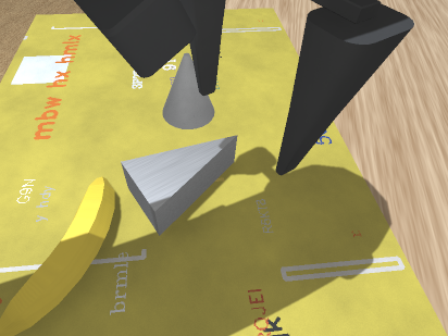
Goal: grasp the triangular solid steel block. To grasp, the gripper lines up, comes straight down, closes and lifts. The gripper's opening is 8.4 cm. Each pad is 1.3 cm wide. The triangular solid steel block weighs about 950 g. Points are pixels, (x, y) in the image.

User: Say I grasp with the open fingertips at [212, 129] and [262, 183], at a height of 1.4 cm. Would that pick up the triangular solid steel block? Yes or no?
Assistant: No
